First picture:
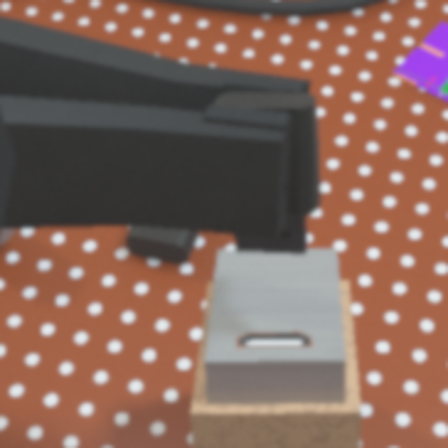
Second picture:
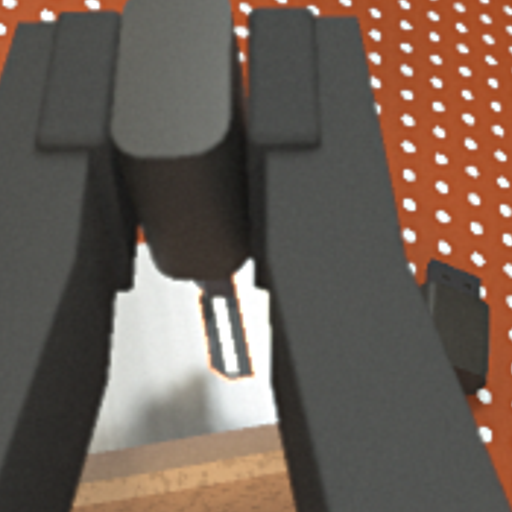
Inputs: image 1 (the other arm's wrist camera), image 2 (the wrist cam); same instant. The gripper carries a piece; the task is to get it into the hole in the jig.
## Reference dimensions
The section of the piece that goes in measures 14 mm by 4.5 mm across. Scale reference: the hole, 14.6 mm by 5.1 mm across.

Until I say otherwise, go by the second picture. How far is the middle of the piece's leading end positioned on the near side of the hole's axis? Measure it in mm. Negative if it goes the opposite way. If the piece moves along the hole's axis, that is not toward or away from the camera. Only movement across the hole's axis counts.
0
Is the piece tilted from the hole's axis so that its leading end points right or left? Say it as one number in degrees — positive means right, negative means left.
3
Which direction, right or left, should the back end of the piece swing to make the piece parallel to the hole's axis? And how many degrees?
right, 3°
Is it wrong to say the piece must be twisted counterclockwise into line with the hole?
No
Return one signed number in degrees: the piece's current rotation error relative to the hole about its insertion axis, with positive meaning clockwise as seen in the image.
11
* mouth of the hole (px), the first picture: (274, 339)
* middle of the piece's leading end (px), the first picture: (272, 248)
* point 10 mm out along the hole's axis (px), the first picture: (273, 296)
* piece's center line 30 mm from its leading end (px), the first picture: (265, 103)
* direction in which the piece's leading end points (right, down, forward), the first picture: [0.04, 0.94, 0.33]
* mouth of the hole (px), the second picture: (224, 328)
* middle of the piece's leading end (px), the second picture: (214, 241)
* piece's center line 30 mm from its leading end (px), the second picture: (173, 68)
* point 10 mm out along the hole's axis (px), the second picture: (218, 289)
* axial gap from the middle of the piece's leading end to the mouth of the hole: 21 mm
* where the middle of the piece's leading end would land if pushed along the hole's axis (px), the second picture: (226, 327)
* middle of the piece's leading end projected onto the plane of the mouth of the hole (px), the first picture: (274, 340)
